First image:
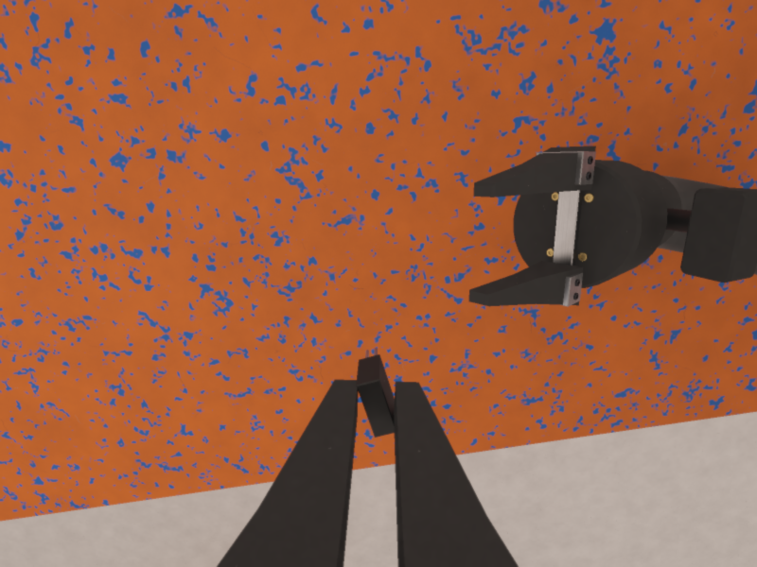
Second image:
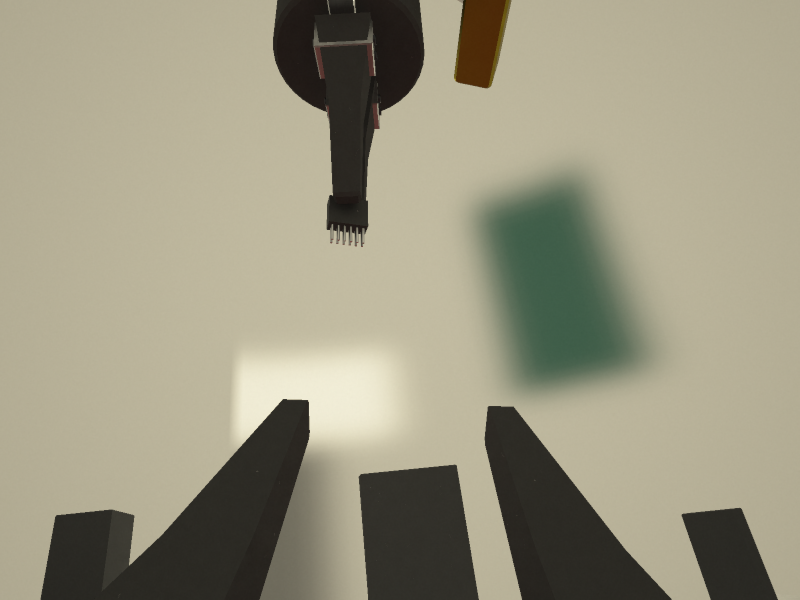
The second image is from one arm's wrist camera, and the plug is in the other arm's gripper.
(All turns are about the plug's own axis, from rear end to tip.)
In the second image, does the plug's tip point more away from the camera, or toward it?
toward

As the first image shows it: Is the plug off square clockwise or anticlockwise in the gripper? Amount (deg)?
18° anticlockwise

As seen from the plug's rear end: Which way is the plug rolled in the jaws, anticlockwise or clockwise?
anticlockwise

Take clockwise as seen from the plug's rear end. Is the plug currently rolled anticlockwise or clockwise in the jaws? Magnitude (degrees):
18° anticlockwise

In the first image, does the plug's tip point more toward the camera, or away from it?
away
